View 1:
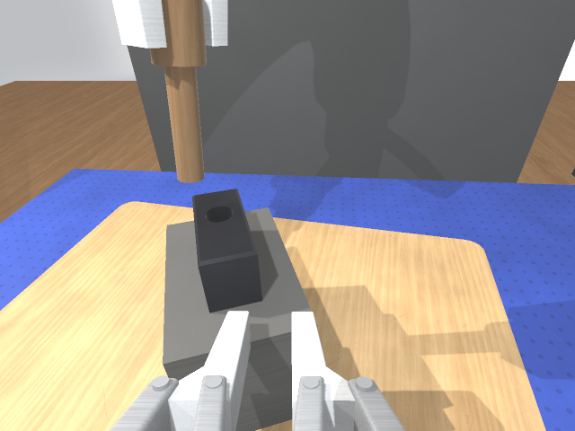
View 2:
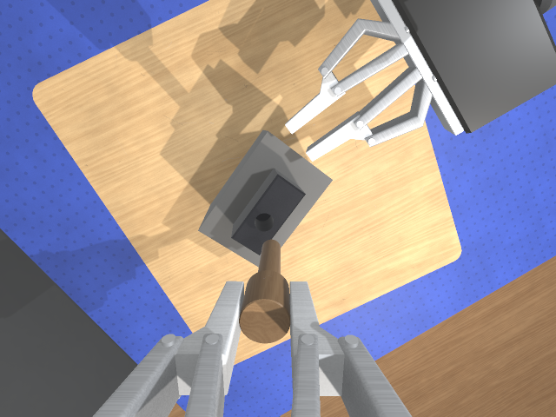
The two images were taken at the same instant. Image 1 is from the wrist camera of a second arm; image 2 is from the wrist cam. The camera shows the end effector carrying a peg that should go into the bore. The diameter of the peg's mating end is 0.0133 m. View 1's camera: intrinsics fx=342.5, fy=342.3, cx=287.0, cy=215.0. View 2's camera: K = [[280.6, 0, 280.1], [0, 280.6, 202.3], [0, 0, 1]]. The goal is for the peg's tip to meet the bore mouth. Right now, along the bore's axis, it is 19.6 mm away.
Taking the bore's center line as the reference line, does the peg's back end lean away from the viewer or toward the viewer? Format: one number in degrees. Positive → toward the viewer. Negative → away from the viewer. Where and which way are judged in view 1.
-4
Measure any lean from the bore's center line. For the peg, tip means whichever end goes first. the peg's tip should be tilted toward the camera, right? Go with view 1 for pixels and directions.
no
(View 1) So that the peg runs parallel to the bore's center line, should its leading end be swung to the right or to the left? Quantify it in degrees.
6° right
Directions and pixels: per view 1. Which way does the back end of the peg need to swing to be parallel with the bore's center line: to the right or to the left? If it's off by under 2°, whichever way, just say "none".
left
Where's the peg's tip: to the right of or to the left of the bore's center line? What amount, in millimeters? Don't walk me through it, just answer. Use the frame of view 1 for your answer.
10.5 mm left
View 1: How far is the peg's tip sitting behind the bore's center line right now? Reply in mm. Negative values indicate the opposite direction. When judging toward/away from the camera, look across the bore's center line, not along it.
+8.3
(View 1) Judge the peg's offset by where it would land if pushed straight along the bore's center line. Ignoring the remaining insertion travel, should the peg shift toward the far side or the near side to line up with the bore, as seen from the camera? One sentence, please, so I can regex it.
It should shift toward the near side.
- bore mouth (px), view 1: (219,213)
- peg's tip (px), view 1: (191,177)
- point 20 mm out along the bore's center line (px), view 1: (213,181)
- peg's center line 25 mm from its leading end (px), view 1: (186,129)
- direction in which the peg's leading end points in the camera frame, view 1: [-0.05, 0.86, 0.50]
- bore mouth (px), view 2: (264,222)
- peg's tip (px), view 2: (271,248)
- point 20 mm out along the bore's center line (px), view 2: (265,231)
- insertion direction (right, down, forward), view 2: [-0.11, -0.26, 0.96]
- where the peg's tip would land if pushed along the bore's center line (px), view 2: (269,237)
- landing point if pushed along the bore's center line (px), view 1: (198,209)
